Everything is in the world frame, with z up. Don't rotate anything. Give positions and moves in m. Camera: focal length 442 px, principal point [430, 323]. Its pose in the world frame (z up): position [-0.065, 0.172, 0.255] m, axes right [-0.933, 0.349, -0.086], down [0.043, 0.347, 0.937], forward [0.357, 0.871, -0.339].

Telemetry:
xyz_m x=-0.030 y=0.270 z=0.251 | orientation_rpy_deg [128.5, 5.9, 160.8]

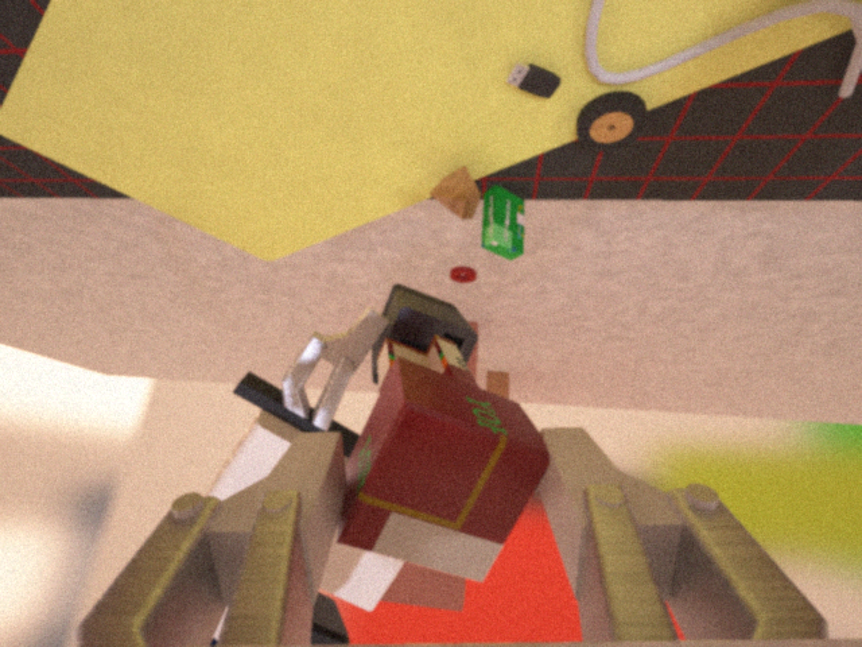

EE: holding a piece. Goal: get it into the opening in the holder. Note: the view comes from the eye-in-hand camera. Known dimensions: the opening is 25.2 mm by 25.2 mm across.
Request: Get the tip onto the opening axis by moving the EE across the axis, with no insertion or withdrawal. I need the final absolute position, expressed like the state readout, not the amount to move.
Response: x=-0.035 y=0.276 z=0.254
